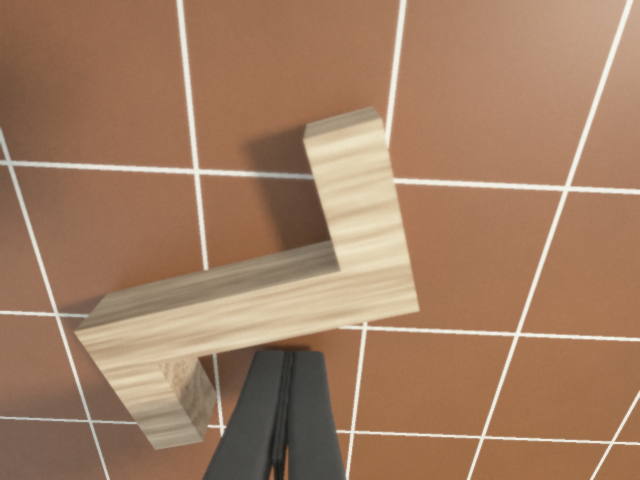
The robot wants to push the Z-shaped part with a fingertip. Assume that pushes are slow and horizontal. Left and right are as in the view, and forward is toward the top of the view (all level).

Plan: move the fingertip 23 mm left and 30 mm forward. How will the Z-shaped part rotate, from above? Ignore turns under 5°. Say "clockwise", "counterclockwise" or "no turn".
clockwise
